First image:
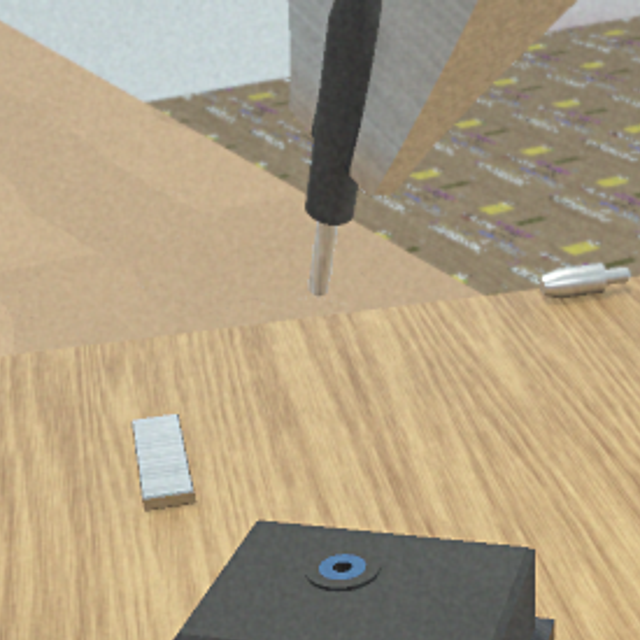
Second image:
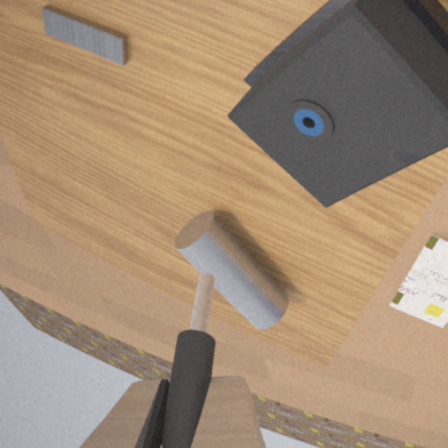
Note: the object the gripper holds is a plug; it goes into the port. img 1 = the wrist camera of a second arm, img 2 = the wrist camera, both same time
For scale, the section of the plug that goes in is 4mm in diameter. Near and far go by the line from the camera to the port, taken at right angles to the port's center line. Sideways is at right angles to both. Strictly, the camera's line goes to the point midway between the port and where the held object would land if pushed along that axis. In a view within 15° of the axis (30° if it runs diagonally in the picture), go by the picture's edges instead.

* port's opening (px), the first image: x=342, y=567
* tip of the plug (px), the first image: x=317, y=291
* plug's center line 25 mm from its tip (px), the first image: x=334, y=175
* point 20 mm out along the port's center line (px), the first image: x=334, y=487
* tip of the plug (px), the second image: x=207, y=276
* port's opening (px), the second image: x=308, y=122
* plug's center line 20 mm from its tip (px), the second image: x=195, y=348
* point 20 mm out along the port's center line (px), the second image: x=280, y=164
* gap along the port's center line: 62.1 mm
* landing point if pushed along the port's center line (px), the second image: x=307, y=120
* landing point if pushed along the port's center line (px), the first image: x=345, y=565

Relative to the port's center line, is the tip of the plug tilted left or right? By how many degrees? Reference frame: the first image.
11° left

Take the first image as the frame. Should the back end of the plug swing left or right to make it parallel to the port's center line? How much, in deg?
11° left

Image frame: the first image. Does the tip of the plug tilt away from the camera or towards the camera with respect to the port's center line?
away

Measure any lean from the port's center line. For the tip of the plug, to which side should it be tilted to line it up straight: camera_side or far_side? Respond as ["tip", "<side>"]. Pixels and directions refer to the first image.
["tip", "camera_side"]
